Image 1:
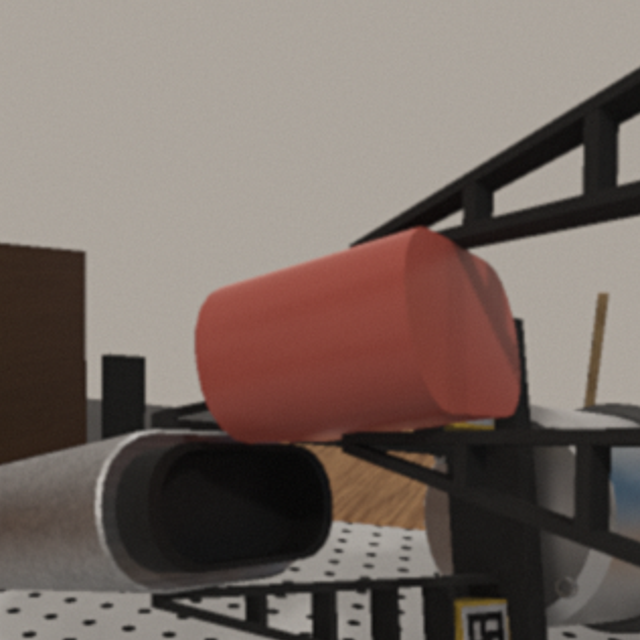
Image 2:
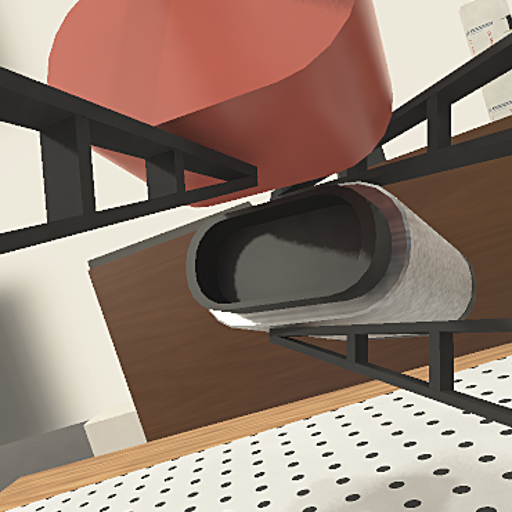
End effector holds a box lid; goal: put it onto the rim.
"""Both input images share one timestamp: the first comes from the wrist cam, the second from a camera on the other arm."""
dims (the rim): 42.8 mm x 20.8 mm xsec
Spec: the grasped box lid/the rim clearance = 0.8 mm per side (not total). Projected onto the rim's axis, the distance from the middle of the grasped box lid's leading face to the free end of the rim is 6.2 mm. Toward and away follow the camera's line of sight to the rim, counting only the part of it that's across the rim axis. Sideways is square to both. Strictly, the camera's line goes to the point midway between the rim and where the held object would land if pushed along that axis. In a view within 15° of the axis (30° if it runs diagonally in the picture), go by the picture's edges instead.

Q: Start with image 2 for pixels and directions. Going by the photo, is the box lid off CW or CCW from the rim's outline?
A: It's off 3° CCW.
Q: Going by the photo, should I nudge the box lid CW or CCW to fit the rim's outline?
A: Nudge it 3° CW.
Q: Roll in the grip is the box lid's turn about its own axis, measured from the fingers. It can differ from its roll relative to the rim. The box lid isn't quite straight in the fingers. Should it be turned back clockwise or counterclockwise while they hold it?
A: It should be turned back clockwise, 4 degrees.
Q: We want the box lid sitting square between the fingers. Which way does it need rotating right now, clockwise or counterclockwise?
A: It needs rotating clockwise, by 4°.
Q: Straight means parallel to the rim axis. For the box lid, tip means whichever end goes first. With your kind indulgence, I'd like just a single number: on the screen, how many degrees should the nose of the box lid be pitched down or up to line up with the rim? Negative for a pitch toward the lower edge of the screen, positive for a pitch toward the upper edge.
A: +6°
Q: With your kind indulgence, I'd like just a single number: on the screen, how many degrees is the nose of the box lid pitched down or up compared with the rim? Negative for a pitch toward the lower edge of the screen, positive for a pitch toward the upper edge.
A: -6°
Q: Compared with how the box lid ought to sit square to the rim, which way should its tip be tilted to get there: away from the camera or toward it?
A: Toward it
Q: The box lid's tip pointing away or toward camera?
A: away
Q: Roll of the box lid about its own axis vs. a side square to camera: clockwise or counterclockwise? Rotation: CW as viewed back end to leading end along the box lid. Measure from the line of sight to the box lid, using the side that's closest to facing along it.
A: clockwise
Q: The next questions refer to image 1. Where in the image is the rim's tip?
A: [250, 503]
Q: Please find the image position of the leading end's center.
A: [281, 370]
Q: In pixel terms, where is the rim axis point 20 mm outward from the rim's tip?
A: [342, 494]
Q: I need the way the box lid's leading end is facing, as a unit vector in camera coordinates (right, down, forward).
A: [-0.80, 0.12, 0.58]
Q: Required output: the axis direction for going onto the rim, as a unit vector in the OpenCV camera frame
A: [-0.67, 0.13, 0.73]
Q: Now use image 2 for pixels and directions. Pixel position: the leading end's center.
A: [263, 129]
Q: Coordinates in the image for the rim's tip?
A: [269, 252]
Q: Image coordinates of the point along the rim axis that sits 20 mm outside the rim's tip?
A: [209, 230]
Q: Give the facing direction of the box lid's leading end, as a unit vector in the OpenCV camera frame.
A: [0.45, 0.07, 0.89]
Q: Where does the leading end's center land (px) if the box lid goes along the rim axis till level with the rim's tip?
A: [279, 141]
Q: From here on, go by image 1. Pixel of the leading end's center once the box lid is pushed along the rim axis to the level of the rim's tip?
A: [255, 377]
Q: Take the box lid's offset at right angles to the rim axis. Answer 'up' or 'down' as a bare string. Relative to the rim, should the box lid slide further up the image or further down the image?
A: down
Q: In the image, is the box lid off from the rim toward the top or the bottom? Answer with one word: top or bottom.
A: top
